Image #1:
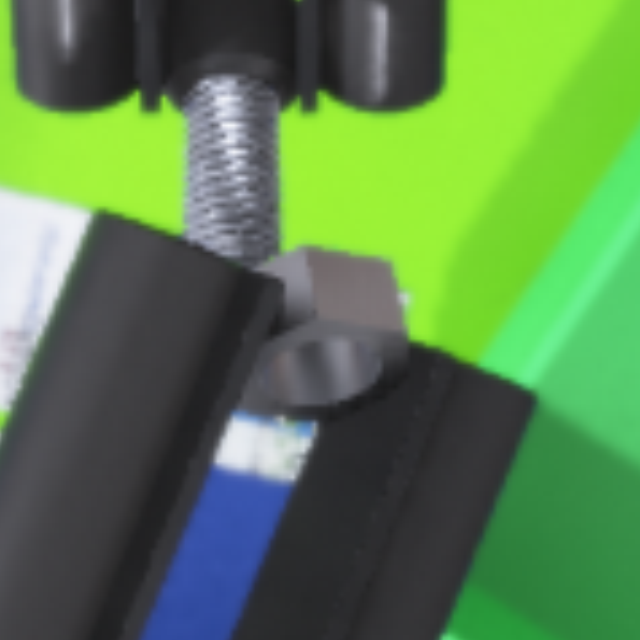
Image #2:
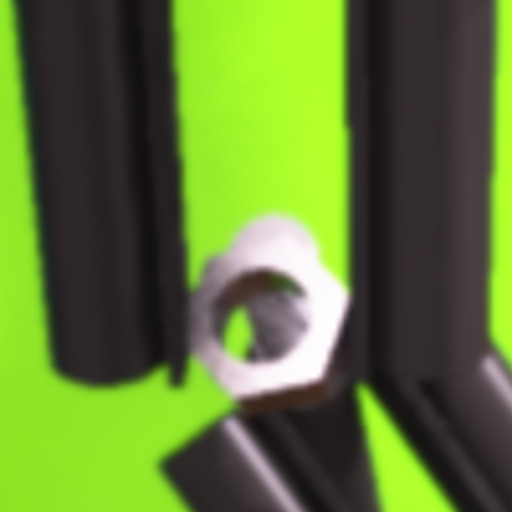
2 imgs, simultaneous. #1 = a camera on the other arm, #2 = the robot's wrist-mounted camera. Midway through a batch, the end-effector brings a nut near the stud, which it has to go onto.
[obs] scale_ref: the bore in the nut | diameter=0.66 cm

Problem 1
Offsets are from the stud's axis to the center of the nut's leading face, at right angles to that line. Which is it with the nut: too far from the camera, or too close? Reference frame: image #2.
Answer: Too close to the camera, 7.2 mm.

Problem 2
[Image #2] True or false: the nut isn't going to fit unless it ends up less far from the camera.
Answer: False

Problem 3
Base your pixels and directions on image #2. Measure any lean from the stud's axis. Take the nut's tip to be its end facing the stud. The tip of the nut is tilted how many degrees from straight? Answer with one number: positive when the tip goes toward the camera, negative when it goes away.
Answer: -9°

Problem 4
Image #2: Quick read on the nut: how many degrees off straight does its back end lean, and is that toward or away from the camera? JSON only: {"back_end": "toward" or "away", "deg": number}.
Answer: {"back_end": "toward", "deg": 9}
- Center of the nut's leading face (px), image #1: (306, 296)
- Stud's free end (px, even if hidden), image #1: (234, 329)
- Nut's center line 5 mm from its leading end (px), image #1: (321, 371)
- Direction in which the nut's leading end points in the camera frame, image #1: [-0.15, -0.81, 0.57]
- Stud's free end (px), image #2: (271, 251)
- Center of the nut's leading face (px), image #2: (274, 339)
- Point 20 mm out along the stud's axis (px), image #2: (229, 86)
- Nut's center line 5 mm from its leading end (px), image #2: (262, 316)
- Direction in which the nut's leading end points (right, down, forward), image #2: [0.14, 0.22, 0.97]
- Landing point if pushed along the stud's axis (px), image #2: (277, 348)
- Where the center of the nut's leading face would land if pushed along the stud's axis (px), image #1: (306, 277)
